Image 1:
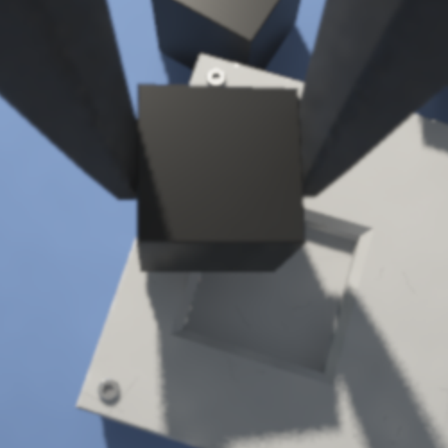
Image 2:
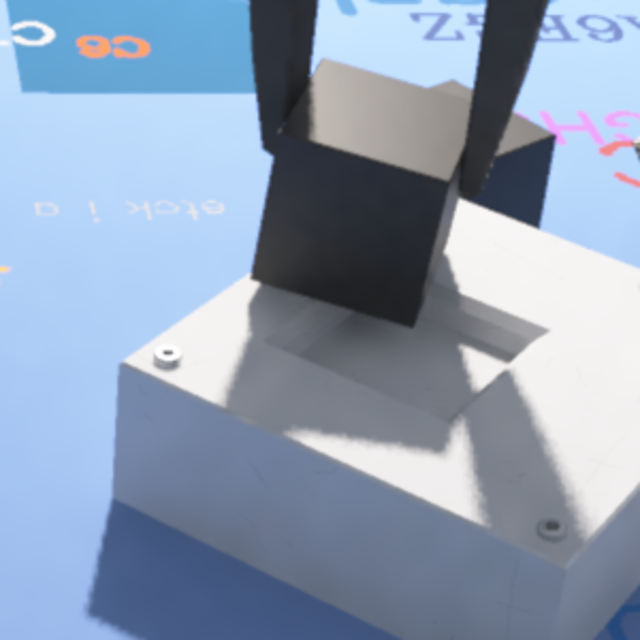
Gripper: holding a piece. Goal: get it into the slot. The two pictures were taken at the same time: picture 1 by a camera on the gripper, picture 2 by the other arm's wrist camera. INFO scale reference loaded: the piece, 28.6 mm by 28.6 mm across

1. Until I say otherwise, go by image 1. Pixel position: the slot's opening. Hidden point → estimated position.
(274, 280)
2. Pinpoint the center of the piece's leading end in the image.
(207, 207)
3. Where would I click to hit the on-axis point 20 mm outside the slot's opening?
(284, 259)
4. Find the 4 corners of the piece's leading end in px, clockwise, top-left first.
(141, 144), (269, 147), (274, 272), (140, 272)
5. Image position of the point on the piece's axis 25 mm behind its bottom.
(218, 169)
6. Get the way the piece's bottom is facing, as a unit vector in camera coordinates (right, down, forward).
[-0.09, 0.21, 0.97]
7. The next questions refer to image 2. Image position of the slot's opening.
(410, 335)
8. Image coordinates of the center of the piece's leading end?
(351, 262)
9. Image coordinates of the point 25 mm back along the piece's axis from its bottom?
(379, 137)
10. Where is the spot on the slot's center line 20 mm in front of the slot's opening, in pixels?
(425, 230)
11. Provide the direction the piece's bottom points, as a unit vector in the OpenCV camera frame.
[-0.19, 0.78, 0.60]
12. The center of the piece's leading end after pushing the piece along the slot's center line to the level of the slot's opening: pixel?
(350, 271)
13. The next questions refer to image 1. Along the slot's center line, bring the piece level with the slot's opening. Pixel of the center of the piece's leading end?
(207, 210)
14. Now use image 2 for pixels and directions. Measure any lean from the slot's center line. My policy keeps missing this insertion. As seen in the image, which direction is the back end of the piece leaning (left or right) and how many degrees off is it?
Right, 5 degrees
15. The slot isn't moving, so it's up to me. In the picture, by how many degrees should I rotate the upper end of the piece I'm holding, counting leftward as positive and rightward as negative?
5°
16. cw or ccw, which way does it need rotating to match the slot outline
cw
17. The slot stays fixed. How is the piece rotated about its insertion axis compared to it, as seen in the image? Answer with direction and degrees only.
counterclockwise 18 degrees
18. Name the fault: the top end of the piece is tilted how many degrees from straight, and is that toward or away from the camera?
2 degrees toward the camera
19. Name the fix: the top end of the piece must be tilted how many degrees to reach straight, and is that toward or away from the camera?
2 degrees away from the camera
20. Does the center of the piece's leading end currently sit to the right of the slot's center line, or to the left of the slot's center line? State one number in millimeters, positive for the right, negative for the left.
-11.5
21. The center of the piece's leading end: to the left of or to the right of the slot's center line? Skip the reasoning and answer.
left
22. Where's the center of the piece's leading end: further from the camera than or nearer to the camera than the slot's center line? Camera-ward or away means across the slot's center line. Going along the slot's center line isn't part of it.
further
